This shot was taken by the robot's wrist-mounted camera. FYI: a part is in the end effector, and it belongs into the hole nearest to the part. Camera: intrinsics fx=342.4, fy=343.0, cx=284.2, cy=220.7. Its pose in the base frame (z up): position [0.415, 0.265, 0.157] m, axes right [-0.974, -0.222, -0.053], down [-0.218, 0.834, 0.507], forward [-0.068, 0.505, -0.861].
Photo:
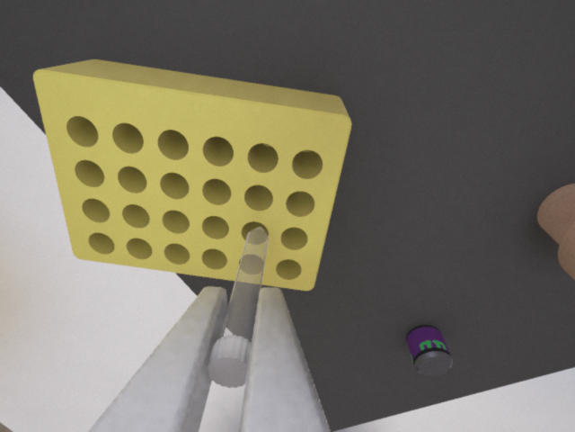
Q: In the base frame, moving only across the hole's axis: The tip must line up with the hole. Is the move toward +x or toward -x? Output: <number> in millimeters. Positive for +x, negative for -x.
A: 1.6
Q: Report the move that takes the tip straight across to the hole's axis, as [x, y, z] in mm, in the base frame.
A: [1.6, 3.5, 0.0]
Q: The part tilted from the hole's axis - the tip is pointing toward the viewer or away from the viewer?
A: Away
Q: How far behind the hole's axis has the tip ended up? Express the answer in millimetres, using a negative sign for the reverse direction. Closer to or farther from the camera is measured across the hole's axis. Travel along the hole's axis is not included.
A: -3.5
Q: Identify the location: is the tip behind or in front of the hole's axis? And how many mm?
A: In front, 3.5 mm
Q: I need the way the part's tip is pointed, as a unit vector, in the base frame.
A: [0.00, 0.05, -1.00]
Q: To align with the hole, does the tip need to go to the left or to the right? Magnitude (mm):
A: Left, 1.5 mm
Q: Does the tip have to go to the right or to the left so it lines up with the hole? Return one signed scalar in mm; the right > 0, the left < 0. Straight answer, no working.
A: -1.5
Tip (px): (259, 228)
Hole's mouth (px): (254, 233)
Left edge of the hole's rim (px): (241, 230)
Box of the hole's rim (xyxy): [241, 221, 268, 244]
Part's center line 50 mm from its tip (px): (241, 314)
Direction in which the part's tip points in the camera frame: [0.04, -0.46, 0.88]
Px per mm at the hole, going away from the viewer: 2.0
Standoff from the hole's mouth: 1.3 mm
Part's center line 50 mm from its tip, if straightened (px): (239, 320)
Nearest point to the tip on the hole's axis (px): (254, 235)
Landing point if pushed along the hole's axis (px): (260, 227)
